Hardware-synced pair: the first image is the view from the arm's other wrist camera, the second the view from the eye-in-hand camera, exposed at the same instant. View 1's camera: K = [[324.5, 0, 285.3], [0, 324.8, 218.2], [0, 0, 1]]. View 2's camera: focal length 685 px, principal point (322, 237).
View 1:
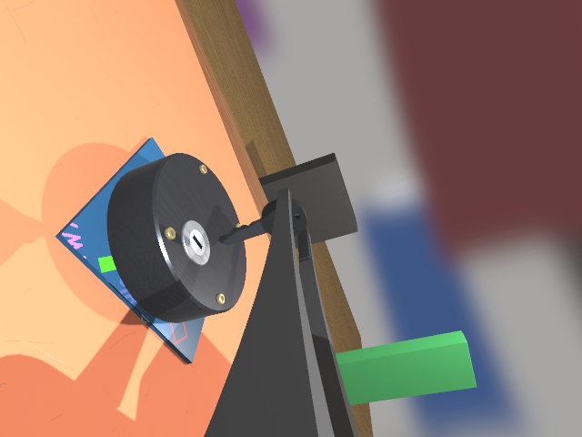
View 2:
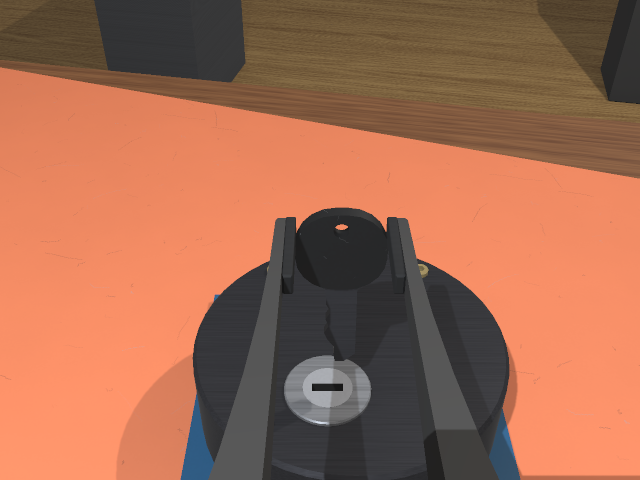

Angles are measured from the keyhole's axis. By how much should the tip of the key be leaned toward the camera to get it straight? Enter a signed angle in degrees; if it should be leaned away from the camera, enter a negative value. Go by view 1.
-2°
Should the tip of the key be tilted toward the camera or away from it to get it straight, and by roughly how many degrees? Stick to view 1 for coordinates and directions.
Away from the camera, 2°
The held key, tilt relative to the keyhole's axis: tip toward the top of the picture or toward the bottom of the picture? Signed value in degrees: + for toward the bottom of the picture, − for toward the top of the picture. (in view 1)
1
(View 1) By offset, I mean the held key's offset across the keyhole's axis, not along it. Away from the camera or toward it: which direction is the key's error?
Away from the camera.
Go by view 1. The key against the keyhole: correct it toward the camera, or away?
toward the camera
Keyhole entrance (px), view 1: (197, 242)
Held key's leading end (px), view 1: (219, 240)
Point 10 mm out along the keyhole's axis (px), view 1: (213, 237)
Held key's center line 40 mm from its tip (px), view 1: (287, 217)
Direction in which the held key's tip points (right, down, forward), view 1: [-0.93, 0.31, 0.22]
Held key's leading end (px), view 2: (339, 357)
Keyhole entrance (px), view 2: (327, 387)
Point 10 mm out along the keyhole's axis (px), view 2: (327, 364)
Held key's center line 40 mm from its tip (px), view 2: (341, 243)
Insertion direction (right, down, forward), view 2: [0.00, 0.79, 0.61]
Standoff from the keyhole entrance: 12.2 mm
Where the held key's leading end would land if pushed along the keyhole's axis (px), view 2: (338, 385)
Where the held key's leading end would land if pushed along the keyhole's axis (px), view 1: (200, 245)
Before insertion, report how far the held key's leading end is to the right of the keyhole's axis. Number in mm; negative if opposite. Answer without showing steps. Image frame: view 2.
3.1
